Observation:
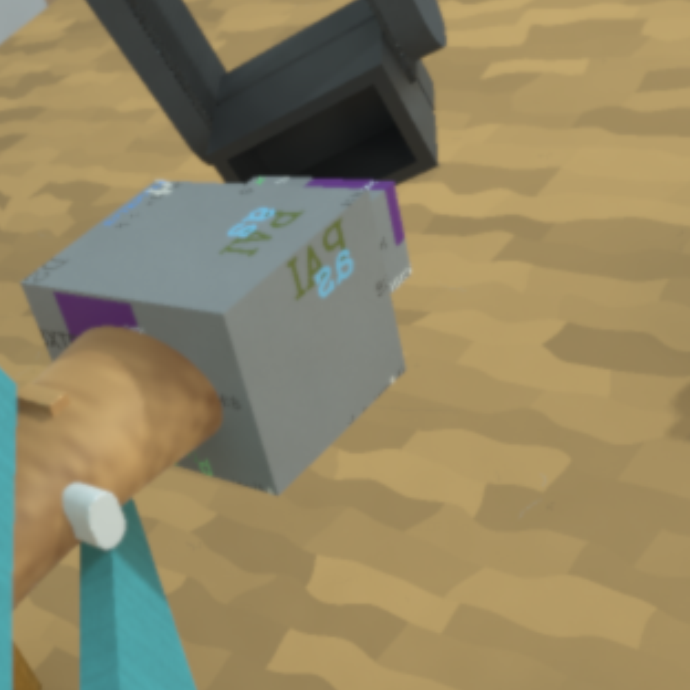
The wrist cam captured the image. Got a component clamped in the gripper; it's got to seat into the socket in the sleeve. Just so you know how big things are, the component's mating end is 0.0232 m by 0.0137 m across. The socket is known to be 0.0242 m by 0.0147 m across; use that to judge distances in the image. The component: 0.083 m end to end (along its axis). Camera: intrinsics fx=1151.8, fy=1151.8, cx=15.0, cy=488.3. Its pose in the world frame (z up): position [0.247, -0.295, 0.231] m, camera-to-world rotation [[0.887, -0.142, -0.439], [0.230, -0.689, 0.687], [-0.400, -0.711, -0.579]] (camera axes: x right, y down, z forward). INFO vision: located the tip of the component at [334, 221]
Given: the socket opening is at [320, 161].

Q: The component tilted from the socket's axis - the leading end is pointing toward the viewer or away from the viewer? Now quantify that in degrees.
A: Toward, 1 degree
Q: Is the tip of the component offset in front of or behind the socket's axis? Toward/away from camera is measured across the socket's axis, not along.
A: In front
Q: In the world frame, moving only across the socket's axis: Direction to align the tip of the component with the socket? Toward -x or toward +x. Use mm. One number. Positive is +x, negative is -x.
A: -2.8
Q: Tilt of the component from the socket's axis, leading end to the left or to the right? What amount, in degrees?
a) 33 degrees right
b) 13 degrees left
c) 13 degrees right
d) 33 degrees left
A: a
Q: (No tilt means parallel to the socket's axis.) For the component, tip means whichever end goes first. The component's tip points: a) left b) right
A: b
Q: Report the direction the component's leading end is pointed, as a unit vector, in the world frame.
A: [0.53, 0.85, -0.09]
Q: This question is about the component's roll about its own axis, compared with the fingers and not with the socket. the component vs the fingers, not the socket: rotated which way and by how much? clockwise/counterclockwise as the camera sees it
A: clockwise, 6°
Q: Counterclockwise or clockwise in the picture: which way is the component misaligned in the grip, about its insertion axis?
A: clockwise
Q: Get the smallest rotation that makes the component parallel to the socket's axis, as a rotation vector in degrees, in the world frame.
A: [8, -2, 32]
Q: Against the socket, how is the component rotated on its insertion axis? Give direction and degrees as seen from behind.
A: Clockwise 13°
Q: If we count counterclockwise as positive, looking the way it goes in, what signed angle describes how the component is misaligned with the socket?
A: -13°
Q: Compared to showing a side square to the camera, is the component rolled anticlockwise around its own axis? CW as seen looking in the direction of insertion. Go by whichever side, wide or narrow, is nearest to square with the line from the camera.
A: No
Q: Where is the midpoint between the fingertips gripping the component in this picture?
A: [49, 433]
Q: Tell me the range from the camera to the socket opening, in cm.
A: 18.8 cm
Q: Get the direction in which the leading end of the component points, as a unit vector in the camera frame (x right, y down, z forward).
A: [0.70, -0.60, 0.40]
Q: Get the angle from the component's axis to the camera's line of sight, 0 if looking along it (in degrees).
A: 47 degrees
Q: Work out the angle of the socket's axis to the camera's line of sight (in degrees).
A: 32 degrees
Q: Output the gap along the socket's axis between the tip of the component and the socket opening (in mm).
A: 18.0 mm
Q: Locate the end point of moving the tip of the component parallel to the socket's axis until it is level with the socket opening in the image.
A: [337, 151]
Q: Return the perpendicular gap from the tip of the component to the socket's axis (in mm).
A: 2.9 mm
